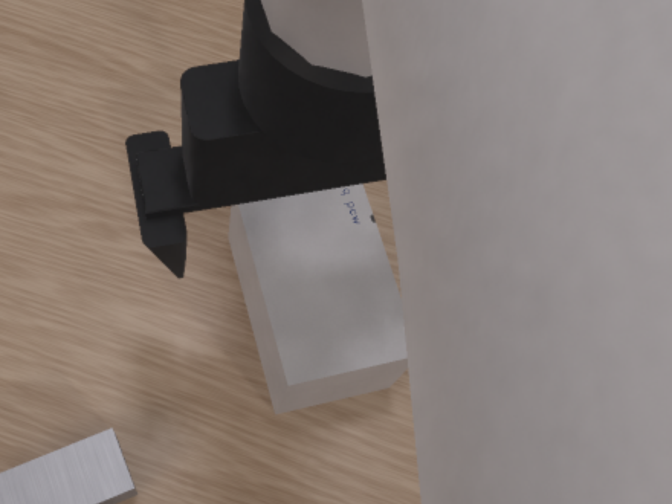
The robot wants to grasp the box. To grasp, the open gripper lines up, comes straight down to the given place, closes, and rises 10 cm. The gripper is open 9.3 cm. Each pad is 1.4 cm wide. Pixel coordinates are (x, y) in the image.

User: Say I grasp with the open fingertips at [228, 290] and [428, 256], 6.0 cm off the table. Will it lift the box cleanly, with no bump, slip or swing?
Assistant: Yes.
